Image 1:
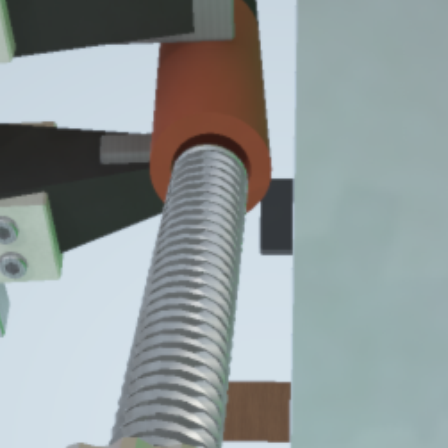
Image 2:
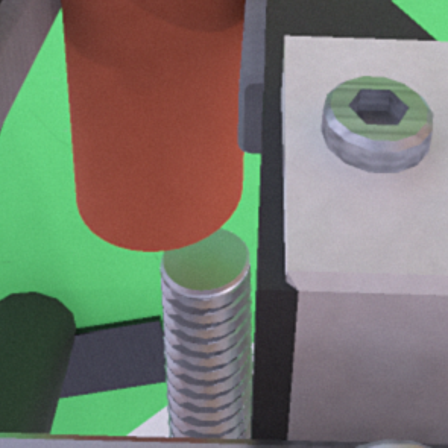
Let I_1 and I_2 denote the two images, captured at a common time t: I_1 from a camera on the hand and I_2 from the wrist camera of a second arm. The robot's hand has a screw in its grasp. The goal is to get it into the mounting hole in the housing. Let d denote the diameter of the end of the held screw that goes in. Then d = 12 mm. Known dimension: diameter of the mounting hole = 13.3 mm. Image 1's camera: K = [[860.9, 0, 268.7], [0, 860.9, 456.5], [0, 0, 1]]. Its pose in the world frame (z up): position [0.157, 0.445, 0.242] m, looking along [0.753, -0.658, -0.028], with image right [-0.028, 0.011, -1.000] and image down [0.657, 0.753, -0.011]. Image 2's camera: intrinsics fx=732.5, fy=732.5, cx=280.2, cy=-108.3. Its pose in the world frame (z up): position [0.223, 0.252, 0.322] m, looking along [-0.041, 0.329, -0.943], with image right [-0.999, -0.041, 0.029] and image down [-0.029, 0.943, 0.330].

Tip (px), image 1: (210, 179)
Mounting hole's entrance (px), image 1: (210, 170)
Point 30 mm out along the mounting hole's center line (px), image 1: (211, 283)
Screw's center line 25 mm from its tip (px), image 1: (194, 275)
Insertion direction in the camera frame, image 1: [-0.05, -0.75, 0.66]
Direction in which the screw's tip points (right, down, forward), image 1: [0.04, -0.73, 0.69]
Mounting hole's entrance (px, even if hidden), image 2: (161, 184)
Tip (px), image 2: (205, 256)
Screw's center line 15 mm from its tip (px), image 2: (208, 347)
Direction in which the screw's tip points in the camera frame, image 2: [0.00, -0.96, -0.29]
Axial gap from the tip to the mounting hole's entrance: 1.17 cm
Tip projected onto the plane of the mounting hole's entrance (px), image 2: (205, 185)
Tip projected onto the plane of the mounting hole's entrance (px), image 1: (209, 139)
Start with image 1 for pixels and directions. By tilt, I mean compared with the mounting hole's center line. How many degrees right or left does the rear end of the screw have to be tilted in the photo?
4.8° right.
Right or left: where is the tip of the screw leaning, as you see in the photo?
right
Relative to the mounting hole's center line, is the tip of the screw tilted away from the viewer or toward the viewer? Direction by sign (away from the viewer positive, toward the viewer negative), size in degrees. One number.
2.2
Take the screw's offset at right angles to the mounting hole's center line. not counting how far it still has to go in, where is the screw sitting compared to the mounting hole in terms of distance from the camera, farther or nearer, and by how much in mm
nearer, 5.5 mm
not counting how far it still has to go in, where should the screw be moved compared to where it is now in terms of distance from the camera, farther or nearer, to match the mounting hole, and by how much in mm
farther, 5.5 mm
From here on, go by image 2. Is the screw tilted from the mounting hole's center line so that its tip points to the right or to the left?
Left
